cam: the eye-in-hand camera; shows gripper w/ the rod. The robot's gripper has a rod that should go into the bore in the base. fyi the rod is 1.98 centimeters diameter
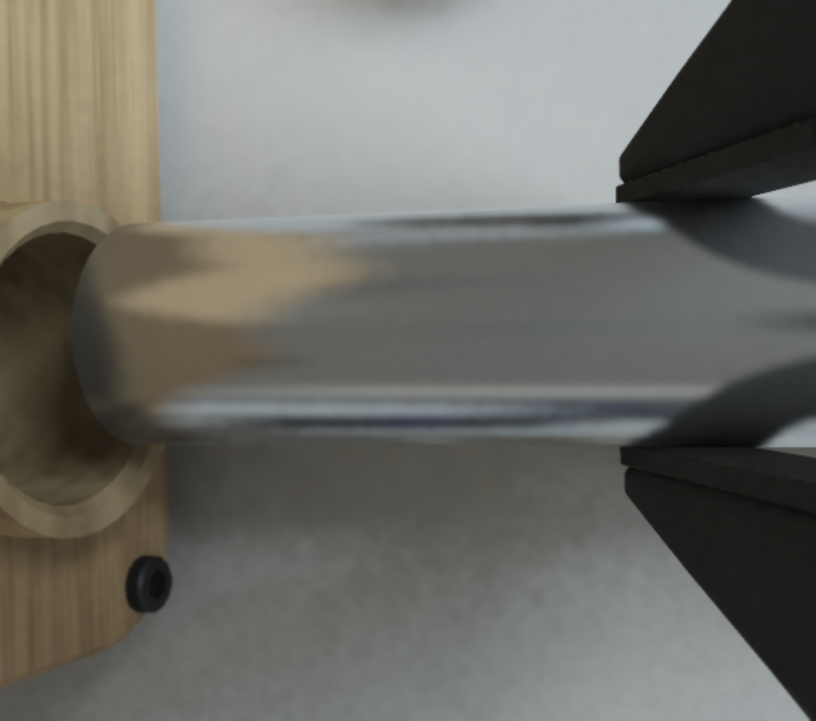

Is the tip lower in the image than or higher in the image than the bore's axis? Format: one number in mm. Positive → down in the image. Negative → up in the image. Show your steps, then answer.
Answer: Tip at (144, 334), bore at (78, 368)
Gap along the axis ≈ 2.2 mm
Pushed straight in, it lands at (123, 335)
Its miss has a component of 33.1 px up in the image
Scale that way ≈ 11.44 px/mm
Offset = 33.1 / 11.44 = 2.9 mm
Answer: -2.9

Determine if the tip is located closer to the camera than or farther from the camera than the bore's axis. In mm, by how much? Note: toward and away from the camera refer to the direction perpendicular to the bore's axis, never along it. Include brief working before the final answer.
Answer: Tip at (144, 334), bore at (78, 368)
Gap along the axis ≈ 2.2 mm
Pushed straight in, it lands at (123, 335)
Its miss has a component of 45.7 px farther from the camera
Scale that way ≈ 7.25 px/mm
Offset = 45.7 / 7.25 = 6.3 mm
Answer: 6.3 mm farther

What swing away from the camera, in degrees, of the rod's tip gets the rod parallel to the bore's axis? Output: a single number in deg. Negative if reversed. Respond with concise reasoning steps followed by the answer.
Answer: If it were straight, the rod would be seen about 56° from end-on
It's seen about 56° from end-on
Its back end leans 56 - 56 = 0°
Answer: 0

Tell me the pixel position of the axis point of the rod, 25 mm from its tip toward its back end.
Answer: (403, 329)

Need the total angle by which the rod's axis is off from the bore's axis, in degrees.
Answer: 0
